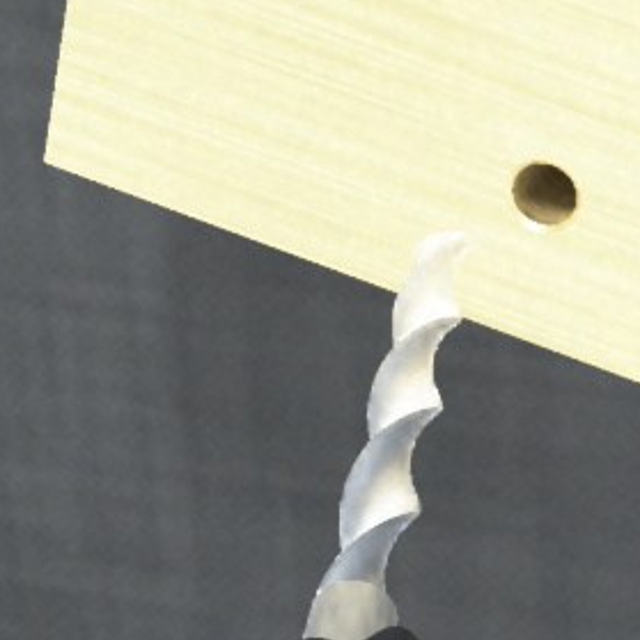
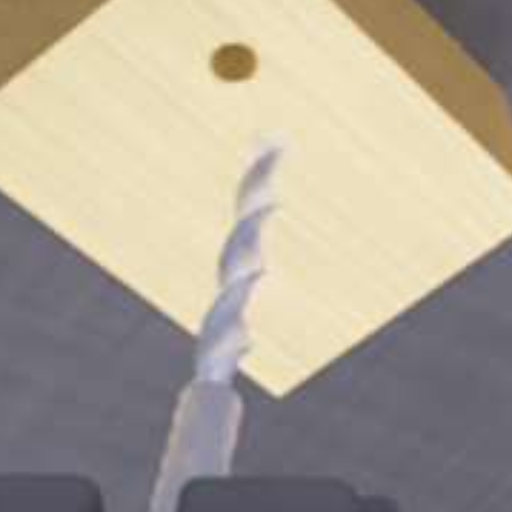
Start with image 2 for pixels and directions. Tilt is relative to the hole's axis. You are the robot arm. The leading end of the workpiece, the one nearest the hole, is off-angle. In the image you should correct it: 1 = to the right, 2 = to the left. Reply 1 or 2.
2
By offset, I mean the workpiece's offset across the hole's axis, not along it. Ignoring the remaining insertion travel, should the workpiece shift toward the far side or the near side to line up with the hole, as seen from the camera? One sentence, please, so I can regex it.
It should shift toward the near side.
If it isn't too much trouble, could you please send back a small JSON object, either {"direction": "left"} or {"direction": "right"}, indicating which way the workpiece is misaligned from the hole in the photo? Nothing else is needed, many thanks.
{"direction": "right"}
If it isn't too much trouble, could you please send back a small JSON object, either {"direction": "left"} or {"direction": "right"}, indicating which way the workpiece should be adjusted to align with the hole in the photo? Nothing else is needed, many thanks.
{"direction": "left"}
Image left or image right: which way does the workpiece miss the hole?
Image right
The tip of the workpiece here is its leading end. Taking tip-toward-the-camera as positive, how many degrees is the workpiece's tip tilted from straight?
-9 degrees
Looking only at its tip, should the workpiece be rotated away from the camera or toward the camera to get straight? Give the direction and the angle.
Toward the camera, 9°
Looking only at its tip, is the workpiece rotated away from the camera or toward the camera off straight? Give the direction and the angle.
Away from the camera, 9°
